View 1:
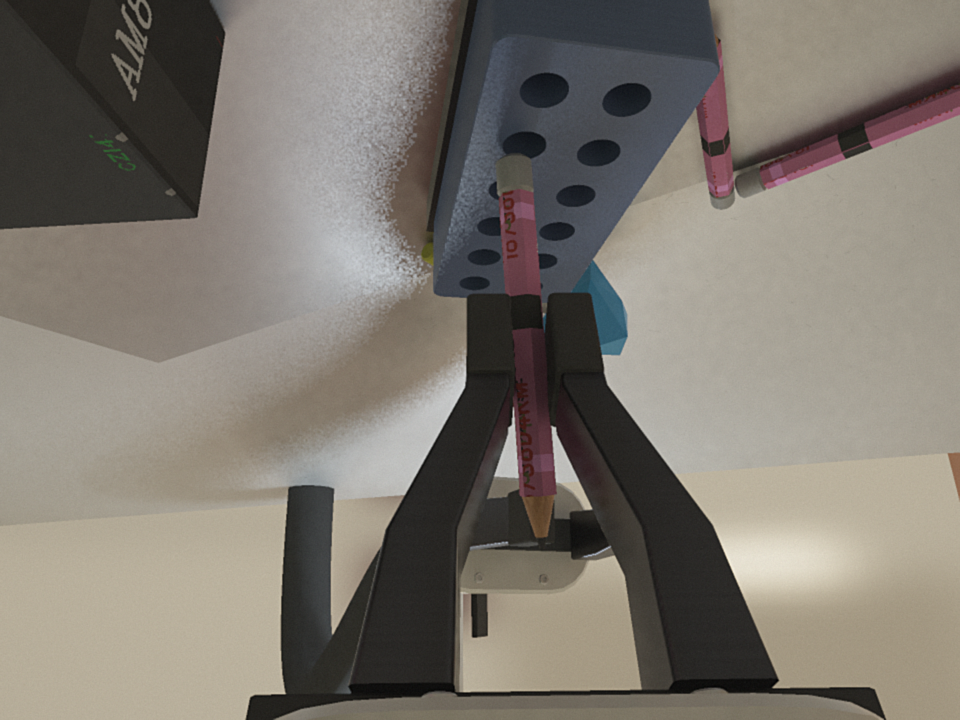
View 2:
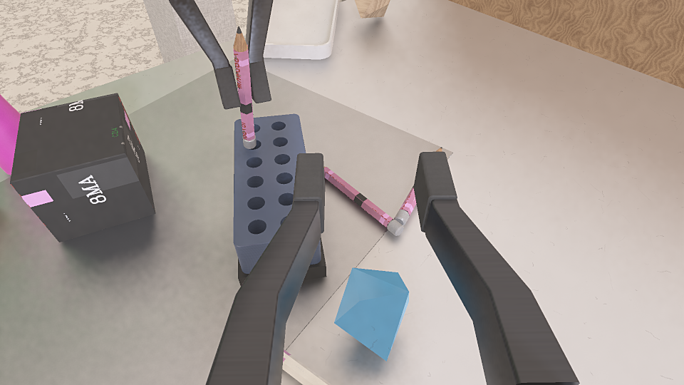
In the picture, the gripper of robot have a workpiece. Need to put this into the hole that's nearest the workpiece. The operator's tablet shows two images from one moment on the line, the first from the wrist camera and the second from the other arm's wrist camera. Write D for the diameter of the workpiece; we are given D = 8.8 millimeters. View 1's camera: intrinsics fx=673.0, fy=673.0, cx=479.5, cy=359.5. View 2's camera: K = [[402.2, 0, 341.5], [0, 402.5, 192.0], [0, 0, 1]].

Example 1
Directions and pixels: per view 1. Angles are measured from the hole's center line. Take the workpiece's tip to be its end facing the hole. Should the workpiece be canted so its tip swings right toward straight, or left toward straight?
Right

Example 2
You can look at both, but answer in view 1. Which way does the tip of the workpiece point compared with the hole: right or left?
Left

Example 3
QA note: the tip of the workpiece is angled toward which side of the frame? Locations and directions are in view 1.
Left

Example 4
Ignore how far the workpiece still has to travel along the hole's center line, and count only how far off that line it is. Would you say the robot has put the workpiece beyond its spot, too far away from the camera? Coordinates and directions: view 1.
Yes

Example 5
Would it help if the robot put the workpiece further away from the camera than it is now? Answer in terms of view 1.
No

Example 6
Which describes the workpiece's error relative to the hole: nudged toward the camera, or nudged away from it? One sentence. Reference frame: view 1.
It's nudged away from the camera.

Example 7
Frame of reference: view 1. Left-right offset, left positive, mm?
2.9 mm

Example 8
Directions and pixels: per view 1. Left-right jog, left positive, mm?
-2.9 mm

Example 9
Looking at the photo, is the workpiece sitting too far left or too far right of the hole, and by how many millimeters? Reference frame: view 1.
Too far left, 2.9 mm

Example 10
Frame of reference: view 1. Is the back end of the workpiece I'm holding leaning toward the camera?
No.

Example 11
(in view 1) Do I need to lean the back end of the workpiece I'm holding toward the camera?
Yes.

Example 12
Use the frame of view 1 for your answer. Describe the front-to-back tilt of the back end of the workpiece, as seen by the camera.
Leaning away from the camera
